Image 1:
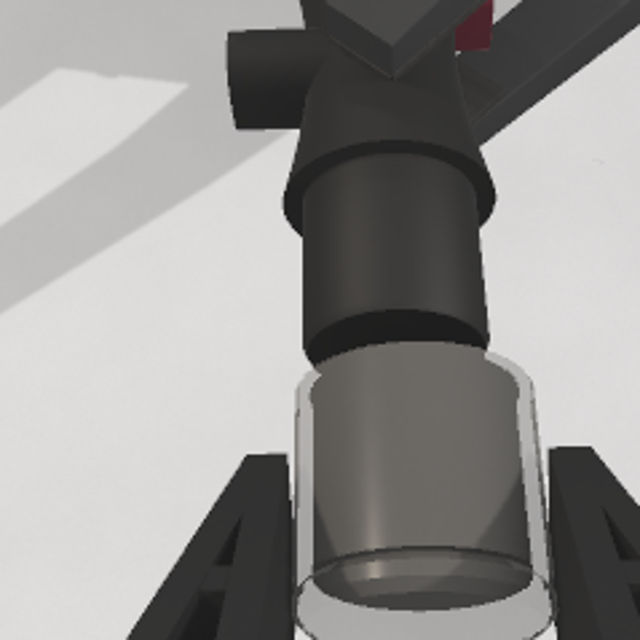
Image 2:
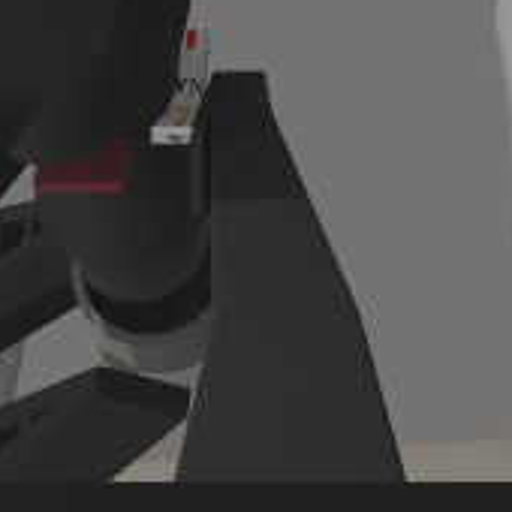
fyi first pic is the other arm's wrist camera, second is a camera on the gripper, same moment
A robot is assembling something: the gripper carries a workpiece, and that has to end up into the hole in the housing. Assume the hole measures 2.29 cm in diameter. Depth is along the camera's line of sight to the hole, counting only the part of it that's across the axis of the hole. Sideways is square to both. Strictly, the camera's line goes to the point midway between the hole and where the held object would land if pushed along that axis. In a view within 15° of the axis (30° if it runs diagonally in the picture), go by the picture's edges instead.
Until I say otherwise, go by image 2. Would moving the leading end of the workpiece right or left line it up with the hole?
Right
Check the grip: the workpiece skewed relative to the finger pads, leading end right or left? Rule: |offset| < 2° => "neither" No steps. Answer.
neither
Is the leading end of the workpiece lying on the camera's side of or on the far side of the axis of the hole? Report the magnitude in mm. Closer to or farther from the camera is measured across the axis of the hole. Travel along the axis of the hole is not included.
Far side, 2.3 mm
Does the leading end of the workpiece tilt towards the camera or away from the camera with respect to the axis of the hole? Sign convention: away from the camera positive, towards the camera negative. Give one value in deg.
-1
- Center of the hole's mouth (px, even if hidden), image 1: (413, 397)
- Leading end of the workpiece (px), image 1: (396, 352)
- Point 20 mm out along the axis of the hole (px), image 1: (407, 248)
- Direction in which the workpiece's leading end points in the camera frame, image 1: [0.00, 0.82, -0.57]
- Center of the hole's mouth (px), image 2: (156, 258)
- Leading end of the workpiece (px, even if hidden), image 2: (143, 234)
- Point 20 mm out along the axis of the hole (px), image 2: (142, 206)
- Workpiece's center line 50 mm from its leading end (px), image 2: (97, 73)
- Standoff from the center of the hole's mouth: 4.8 mm
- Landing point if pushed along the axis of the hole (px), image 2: (146, 246)
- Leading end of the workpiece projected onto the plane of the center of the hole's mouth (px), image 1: (397, 390)
